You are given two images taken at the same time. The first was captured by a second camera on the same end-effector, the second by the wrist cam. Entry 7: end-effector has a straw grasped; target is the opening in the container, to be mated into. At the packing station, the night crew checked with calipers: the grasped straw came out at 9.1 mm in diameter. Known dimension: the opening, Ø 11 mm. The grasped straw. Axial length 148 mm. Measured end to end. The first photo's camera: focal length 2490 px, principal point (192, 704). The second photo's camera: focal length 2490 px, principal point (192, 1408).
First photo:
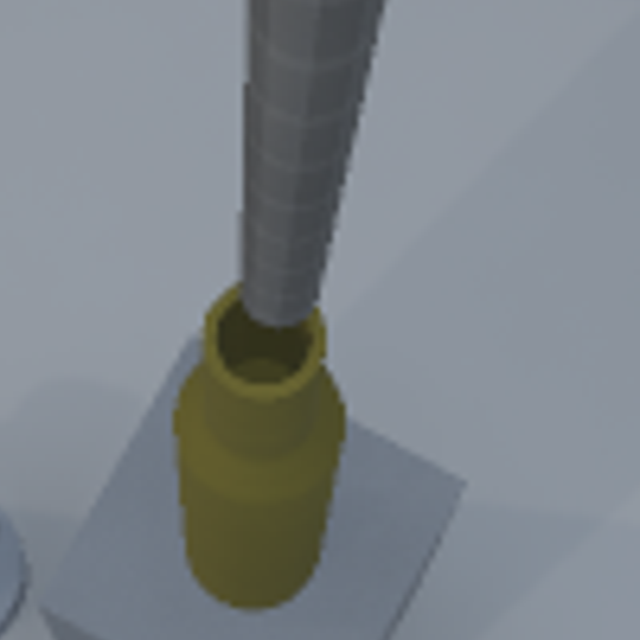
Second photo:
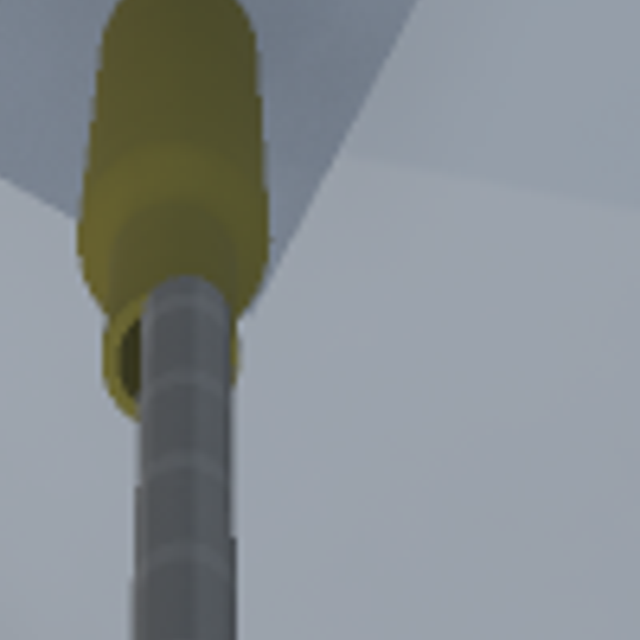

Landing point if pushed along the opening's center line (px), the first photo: (279, 295)
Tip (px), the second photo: (186, 321)
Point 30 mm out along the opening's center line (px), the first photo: (268, 259)
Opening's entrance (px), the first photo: (264, 338)
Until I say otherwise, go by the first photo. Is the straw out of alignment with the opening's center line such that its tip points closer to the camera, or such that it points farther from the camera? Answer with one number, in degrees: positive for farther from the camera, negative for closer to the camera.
7
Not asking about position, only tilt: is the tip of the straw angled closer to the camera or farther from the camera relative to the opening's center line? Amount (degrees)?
Farther, 7 degrees
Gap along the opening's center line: 3 mm
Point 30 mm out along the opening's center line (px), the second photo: (167, 470)
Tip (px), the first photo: (279, 287)
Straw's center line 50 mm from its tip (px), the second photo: (184, 579)
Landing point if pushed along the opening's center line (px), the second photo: (186, 311)
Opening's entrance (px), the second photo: (170, 362)
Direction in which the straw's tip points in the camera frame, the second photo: [0.00, -0.74, 0.67]
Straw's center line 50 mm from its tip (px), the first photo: (290, 199)
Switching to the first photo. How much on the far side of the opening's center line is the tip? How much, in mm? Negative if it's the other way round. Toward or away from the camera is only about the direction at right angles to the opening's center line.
5
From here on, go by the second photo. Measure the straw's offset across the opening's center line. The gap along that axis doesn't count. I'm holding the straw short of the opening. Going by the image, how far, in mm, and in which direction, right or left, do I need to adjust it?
2 mm, left
